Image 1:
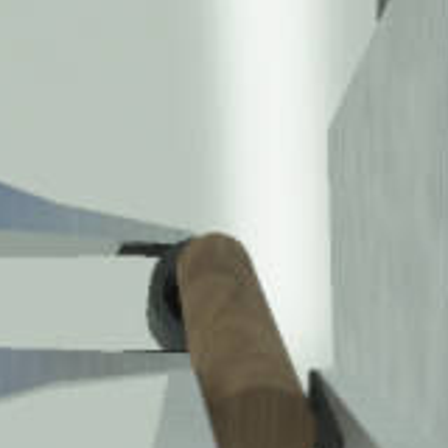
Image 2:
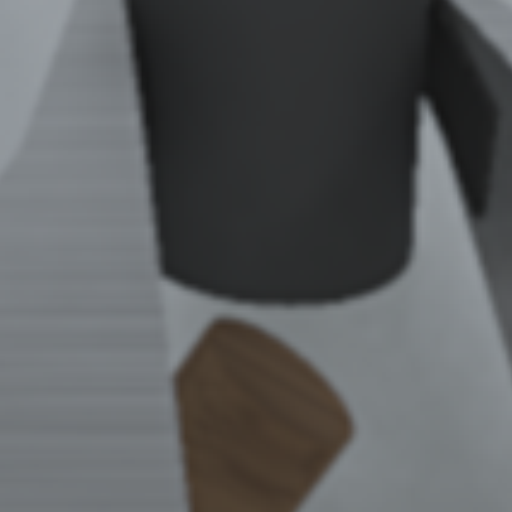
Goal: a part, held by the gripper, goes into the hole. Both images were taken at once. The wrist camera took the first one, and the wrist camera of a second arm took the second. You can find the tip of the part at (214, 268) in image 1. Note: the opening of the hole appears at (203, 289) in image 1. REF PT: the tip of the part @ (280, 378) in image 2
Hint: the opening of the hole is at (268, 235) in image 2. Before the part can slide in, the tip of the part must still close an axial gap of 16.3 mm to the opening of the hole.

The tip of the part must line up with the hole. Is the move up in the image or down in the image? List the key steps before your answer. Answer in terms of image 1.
Tip at (214, 268), hole at (203, 289)
Gap along the axis ≈ 16.3 mm
Pushed straight in, it lands at (208, 282)
Its miss has a component of 7.5 px up in the image
Scale that way ≈ 3.89 px/mm
Offset = 7.5 / 3.89 = 1.9 mm
So: Down

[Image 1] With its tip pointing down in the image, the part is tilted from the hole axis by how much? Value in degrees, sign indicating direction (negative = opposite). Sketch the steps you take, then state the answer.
Tip at (214, 268)
50 mm back along its center line: (240, 364)
If it were straight, that would be at (242, 210)
The difference has a component of 145.9 px down in the image
At about 5.48 px/mm, that's 145.9 / 5.48 = 26.6 mm
Its back end leans asin(26.6 / 50) = 32° that way, so its tip points up in the image
So: -32

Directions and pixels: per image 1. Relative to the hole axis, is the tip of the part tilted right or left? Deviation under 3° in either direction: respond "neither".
neither
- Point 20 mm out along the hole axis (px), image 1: (211, 273)
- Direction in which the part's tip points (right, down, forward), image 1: [-0.04, -0.39, 0.92]
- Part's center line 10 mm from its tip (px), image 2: (225, 452)
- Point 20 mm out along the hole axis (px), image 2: (262, 417)
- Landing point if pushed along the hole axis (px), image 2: (286, 230)

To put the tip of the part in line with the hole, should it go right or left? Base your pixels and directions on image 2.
Left

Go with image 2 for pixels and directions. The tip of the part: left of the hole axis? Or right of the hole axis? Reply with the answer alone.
Right
